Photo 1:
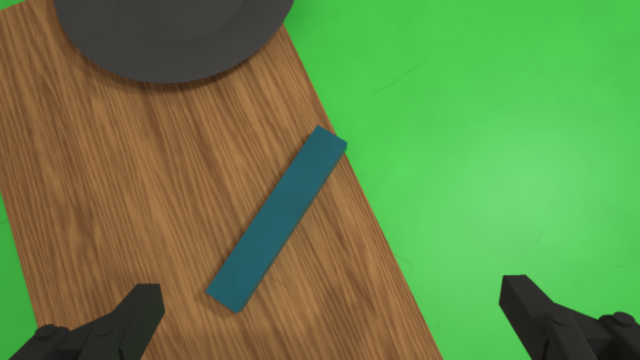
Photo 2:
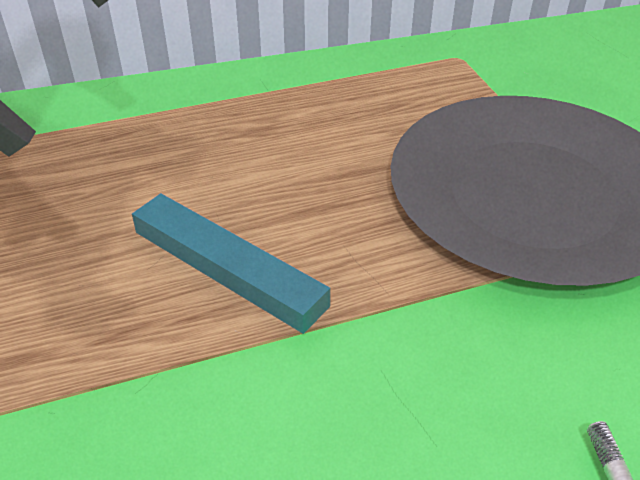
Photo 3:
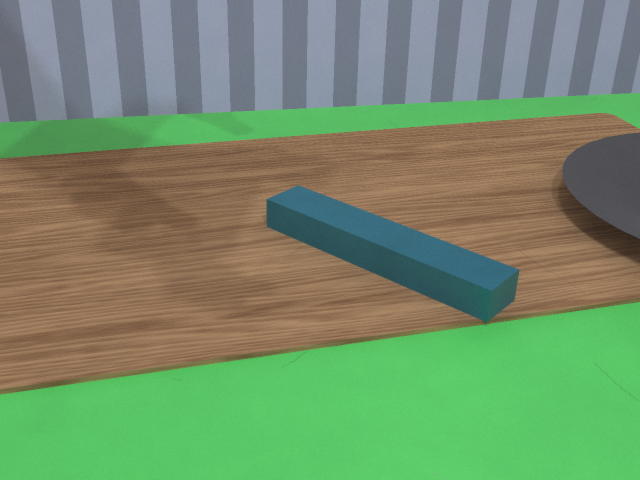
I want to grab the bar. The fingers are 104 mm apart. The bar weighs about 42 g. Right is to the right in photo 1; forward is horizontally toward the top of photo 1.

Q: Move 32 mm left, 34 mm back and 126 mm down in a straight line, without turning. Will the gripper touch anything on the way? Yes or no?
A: No
